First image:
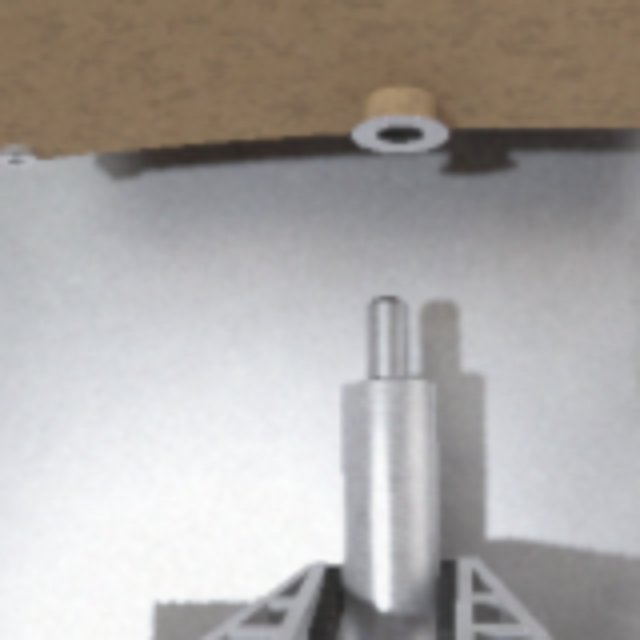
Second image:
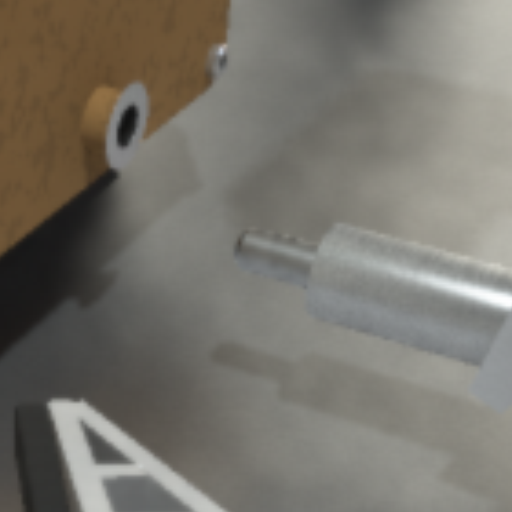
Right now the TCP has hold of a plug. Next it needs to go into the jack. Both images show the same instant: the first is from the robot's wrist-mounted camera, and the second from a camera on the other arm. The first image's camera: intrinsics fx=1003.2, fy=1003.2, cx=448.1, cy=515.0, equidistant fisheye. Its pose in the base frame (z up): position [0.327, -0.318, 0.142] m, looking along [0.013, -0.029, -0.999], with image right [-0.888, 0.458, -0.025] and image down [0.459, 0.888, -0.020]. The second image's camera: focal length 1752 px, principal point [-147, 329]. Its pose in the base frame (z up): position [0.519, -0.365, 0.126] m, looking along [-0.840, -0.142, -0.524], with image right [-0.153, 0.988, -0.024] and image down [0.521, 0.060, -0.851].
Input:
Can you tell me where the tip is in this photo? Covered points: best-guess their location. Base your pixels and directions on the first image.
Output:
[387, 299]

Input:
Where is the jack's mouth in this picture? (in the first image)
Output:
[400, 134]

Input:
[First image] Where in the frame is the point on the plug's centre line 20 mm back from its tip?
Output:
[389, 458]

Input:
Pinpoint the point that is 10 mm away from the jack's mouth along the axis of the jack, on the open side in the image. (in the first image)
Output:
[400, 212]

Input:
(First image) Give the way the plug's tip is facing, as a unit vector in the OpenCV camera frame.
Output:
[-0.02, -1.00, 0.02]

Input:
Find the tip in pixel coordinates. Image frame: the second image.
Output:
[240, 246]

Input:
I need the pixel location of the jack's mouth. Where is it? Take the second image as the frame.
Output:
[127, 126]

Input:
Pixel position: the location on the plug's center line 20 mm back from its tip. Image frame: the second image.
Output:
[397, 290]

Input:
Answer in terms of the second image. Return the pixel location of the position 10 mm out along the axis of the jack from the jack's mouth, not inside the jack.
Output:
[199, 144]

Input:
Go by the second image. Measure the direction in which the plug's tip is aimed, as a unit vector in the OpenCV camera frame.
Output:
[-0.82, -0.28, 0.50]

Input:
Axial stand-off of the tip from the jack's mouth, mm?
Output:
17.8 mm

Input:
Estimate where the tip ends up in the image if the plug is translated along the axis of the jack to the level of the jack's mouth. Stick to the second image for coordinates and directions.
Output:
[112, 210]

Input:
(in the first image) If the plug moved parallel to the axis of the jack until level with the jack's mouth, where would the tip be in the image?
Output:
[386, 167]

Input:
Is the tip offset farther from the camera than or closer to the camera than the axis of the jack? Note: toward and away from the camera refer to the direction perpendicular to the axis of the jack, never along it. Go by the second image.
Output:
Farther

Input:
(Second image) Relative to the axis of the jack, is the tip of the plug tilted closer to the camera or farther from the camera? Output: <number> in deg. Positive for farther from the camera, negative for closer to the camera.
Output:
0

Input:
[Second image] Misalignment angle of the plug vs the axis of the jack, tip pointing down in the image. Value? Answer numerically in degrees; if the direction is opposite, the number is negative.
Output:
0
